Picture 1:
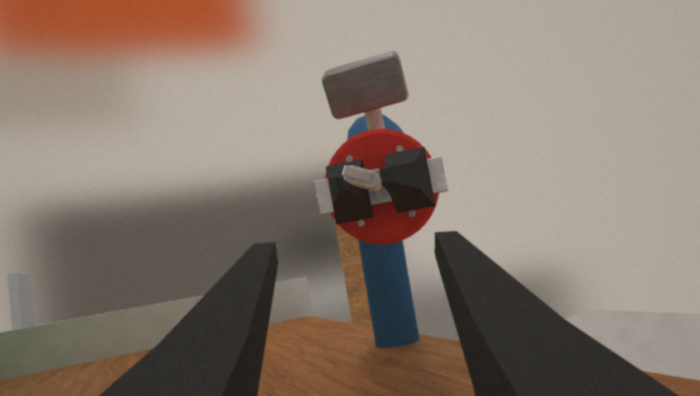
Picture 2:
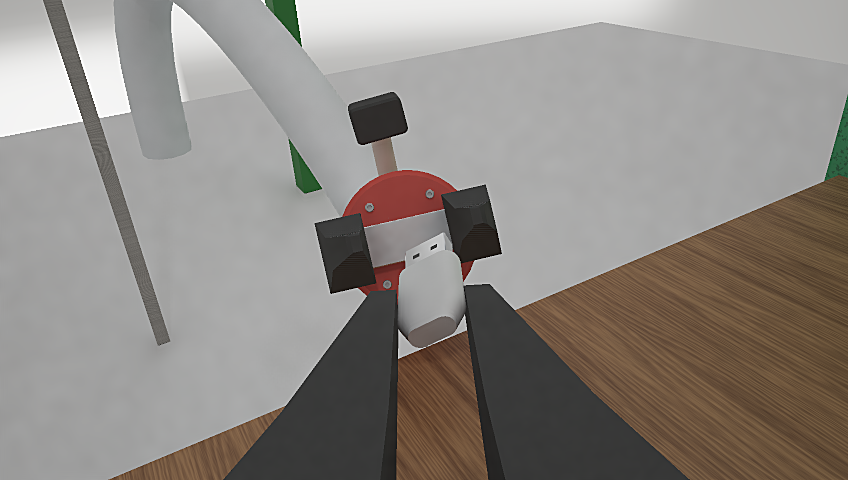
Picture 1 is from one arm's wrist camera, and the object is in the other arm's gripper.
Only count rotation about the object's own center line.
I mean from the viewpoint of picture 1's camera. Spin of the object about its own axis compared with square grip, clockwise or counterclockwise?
Clockwise
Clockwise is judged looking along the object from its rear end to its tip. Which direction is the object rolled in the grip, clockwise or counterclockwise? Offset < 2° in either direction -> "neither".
Counterclockwise
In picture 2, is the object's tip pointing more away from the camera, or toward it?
Away
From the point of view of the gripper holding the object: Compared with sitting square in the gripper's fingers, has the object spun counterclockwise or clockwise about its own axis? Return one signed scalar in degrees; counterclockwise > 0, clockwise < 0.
26.4
